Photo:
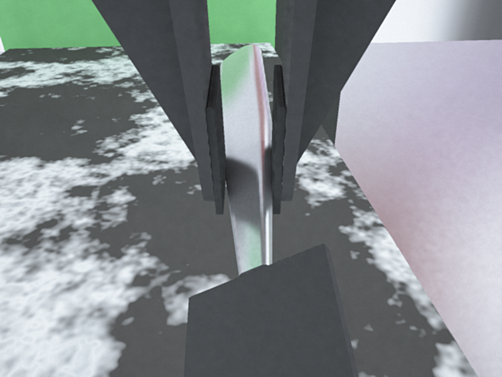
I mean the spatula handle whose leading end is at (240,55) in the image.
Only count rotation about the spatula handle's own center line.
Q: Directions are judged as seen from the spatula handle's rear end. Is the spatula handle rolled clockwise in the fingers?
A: no

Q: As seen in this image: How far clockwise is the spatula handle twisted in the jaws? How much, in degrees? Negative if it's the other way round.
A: -31.2

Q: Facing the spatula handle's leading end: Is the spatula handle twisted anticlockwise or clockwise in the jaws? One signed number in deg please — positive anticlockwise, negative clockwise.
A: -31.2

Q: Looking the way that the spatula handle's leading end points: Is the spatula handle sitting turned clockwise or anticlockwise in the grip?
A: anticlockwise
